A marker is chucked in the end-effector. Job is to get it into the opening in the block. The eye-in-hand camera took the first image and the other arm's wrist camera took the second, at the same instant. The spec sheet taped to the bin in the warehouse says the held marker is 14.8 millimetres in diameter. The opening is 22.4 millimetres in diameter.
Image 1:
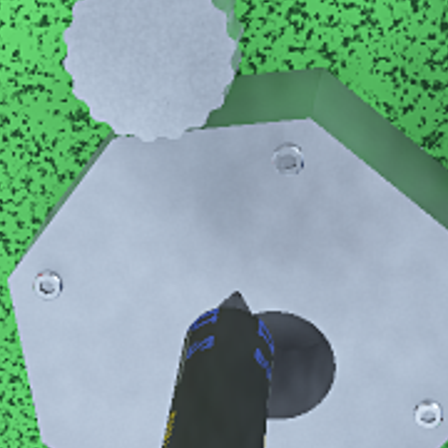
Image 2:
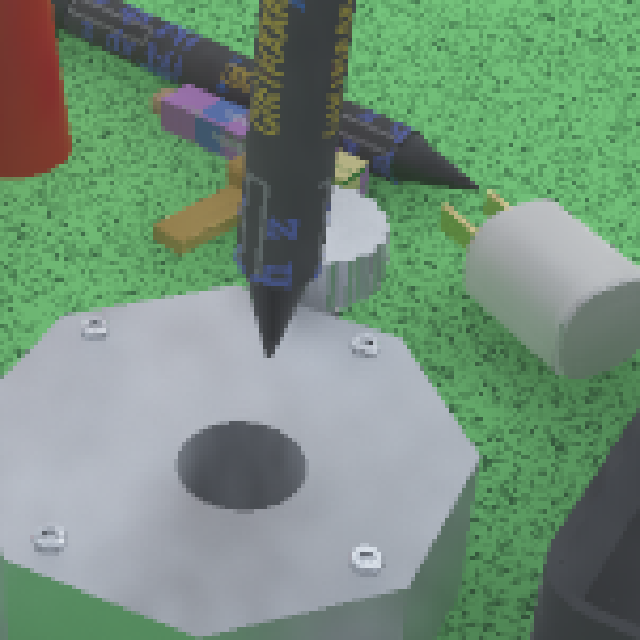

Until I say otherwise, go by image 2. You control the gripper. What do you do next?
Tilt the marker's tail end 2 deg left and 2 deg away from the camera, pivoting on its leading end. Shift the marker 4 mm left and 19 mm toward the camera. Then guide it straight in.
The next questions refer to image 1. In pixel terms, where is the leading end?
(236,295)
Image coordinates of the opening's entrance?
(275,366)
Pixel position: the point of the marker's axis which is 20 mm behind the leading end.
(229,345)
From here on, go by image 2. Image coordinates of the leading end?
(268,355)
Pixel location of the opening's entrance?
(241,464)
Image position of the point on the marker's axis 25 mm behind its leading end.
(280,243)
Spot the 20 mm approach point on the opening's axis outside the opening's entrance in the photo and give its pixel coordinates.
(246,374)
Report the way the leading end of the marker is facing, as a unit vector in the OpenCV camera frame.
[-0.07, 0.82, 0.57]
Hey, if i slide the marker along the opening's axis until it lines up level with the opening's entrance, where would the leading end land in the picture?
(266,395)
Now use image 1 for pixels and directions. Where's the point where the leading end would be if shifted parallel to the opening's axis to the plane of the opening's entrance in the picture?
(242,275)
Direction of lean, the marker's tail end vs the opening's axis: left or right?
Right
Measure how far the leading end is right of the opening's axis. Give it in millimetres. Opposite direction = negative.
-10
